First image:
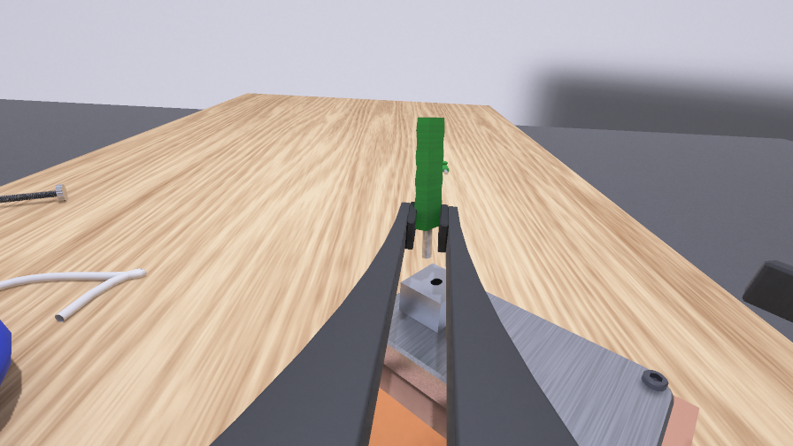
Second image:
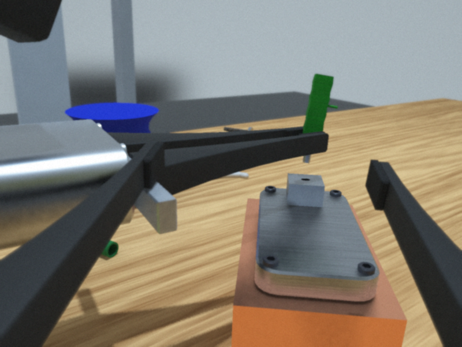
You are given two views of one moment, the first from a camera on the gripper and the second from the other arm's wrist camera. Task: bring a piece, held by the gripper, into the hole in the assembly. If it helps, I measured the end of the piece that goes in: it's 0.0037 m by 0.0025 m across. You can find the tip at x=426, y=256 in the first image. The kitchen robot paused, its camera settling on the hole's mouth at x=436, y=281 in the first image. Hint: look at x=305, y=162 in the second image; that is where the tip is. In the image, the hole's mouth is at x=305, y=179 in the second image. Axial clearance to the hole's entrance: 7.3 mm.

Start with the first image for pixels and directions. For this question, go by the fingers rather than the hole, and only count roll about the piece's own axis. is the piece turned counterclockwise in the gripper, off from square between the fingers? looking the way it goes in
no

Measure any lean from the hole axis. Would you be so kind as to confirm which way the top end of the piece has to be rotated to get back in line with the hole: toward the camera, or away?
Toward

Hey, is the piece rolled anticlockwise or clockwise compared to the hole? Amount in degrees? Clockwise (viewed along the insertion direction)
Can't tell exactly from this view: probably between 19.0° clockwise and 18.0° anticlockwise. I'd look again from closer, or from another side.

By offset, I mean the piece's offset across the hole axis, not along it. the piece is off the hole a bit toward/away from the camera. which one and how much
away, 3 mm

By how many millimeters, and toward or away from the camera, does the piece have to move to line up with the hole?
3 mm toward the camera.

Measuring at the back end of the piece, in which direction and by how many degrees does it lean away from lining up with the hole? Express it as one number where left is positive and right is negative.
+3.5°

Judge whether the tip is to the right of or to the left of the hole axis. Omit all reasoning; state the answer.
Left

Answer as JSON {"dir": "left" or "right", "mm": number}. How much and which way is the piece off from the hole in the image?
{"dir": "left", "mm": 4}
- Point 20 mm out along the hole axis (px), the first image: x=442, y=226
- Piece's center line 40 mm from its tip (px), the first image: x=430, y=129
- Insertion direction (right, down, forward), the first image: [-0.05, 0.90, 0.43]
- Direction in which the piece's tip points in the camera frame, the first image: [-0.01, 0.97, 0.24]
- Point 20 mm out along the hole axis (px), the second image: x=309, y=140
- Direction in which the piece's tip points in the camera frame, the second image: [-0.17, 0.97, 0.18]
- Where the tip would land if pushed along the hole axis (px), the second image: x=304, y=176
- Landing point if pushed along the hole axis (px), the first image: x=424, y=276
